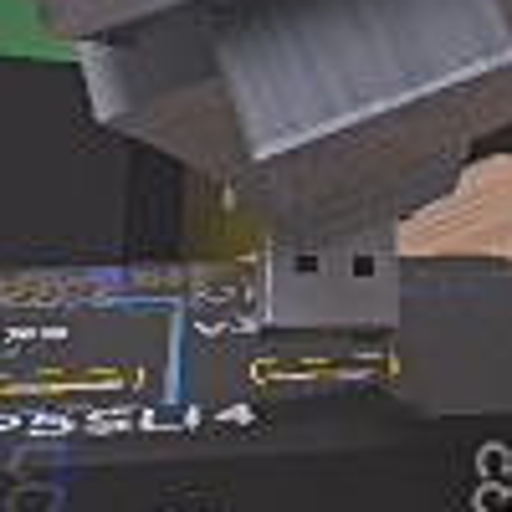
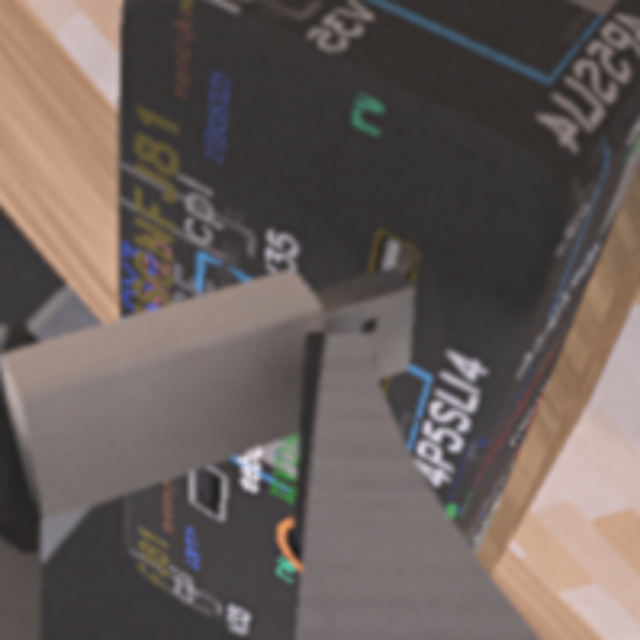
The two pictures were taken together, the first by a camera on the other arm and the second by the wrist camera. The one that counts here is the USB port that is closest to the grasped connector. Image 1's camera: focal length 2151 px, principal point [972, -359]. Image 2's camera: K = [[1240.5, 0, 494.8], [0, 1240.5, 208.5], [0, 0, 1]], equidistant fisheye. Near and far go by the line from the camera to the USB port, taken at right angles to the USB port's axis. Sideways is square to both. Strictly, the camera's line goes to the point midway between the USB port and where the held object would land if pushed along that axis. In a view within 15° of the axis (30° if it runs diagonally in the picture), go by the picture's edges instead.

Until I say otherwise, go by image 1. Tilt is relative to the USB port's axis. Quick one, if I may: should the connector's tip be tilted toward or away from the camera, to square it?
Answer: Away
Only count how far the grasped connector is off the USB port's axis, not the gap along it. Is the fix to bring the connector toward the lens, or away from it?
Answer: Away from the lens, 4.0 mm.
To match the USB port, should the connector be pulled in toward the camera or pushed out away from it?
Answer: Pushed out
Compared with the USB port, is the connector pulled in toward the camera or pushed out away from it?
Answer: Pulled in
